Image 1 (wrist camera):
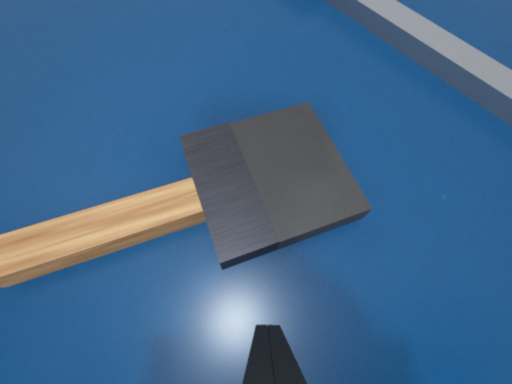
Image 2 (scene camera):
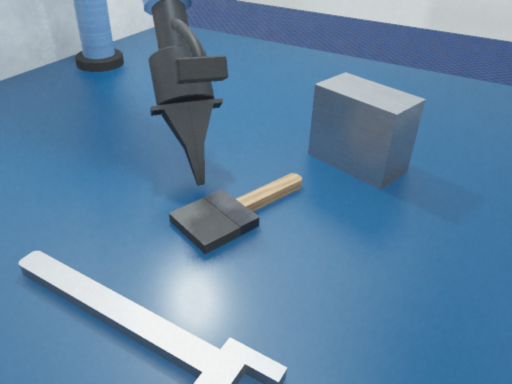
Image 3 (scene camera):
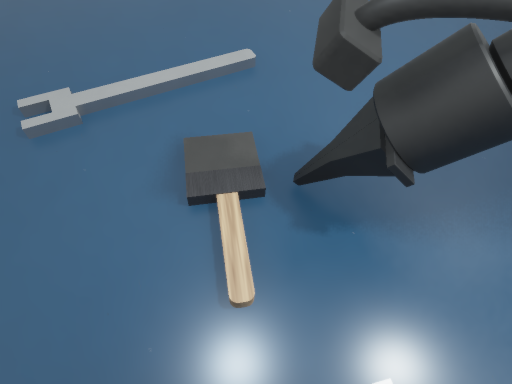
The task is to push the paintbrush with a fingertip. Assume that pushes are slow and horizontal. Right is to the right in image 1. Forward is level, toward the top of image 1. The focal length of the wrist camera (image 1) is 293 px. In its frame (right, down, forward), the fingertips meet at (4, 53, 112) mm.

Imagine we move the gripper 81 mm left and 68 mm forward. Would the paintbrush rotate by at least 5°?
Yes.

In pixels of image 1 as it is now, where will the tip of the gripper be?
(95, 173)

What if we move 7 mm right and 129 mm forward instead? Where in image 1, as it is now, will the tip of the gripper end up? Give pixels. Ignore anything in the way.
(274, 85)
